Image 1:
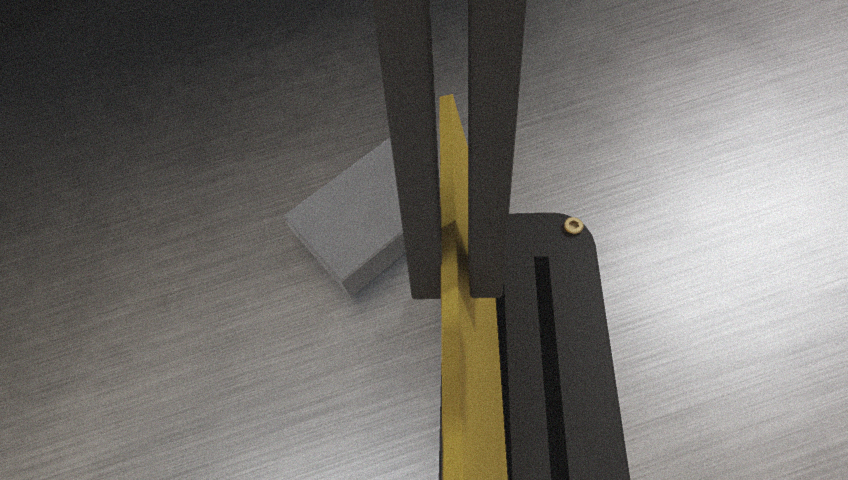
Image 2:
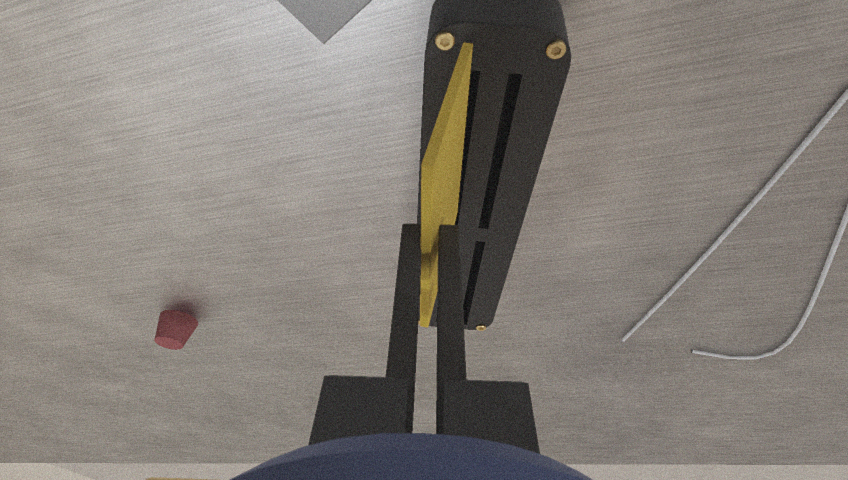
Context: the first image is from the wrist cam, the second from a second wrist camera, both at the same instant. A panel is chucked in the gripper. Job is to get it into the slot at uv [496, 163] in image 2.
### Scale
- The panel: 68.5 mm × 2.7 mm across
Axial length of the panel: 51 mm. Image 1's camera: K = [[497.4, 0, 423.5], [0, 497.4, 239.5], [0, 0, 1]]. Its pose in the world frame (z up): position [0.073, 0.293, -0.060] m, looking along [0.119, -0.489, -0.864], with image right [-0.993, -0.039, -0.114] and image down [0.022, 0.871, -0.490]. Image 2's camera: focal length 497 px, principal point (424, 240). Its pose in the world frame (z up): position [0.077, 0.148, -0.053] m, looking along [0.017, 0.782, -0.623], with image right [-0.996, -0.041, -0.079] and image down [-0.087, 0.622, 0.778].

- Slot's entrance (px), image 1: (552, 387)
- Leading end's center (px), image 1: (493, 344)
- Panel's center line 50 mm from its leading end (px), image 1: (449, 249)
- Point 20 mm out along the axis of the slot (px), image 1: (563, 363)
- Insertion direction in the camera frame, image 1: [0.11, 0.49, 0.86]
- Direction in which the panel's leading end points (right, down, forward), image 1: [0.26, 0.48, 0.84]
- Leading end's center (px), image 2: (459, 141)
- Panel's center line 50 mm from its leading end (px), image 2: (425, 260)
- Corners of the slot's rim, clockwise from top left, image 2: (508, 73), (522, 74), (488, 229), (478, 228)
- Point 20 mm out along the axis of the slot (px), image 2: (497, 206)
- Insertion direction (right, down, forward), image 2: [0.08, -0.78, 0.62]
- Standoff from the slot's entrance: 2 mm
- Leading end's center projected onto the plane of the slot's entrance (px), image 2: (460, 137)
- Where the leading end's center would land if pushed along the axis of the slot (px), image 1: (493, 346)
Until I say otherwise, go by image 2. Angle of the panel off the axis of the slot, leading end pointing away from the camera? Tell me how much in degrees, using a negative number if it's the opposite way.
1
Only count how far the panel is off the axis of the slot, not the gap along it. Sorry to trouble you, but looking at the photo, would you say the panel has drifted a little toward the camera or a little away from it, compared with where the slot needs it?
toward
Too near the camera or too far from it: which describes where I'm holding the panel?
Too near the camera.
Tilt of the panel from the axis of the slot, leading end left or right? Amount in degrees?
Right, 8°
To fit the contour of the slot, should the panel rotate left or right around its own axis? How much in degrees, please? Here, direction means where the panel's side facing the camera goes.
Right, 2°
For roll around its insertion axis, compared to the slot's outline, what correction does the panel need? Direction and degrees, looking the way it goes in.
Clockwise 2°
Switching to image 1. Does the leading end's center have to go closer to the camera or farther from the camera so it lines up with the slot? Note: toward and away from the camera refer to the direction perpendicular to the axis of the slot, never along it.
Closer
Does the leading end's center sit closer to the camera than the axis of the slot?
No
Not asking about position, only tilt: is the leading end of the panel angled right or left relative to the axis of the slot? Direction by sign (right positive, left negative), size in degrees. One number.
8
